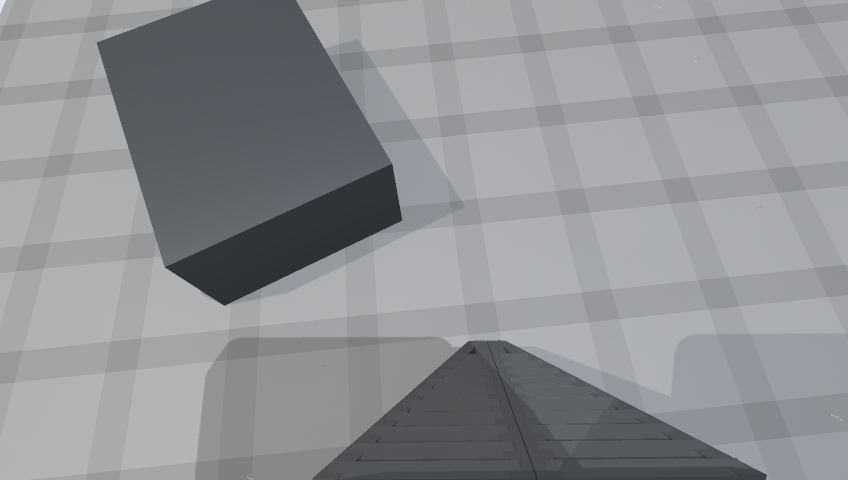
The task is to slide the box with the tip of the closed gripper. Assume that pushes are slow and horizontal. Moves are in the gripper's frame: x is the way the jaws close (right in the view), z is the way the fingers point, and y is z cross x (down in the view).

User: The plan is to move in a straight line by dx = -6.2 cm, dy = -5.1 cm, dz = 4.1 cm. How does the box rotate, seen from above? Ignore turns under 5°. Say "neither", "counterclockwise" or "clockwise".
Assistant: neither
